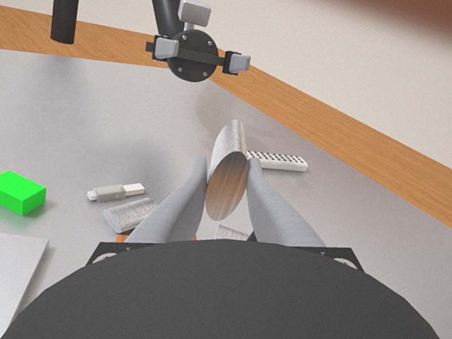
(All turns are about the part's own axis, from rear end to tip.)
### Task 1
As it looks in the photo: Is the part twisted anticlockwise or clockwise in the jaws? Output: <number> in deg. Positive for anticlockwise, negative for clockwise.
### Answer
-17

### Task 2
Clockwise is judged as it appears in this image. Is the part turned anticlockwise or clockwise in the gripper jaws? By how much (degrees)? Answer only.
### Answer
17° clockwise

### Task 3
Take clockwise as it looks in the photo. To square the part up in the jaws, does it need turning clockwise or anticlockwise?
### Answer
Anticlockwise
